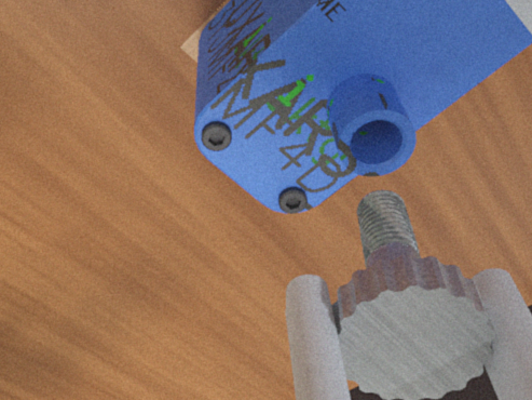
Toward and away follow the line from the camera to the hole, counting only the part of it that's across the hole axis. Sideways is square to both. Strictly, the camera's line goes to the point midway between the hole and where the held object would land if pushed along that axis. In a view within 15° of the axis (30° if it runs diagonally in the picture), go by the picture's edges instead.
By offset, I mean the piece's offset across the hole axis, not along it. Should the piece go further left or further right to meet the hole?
right
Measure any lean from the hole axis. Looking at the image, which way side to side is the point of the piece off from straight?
Right
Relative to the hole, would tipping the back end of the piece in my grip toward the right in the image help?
Yes
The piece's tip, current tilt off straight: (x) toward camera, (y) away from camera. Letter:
y
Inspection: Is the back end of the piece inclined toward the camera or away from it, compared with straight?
The back end is inclined 6.3° toward the camera.
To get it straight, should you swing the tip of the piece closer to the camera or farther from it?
closer
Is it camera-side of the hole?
No.
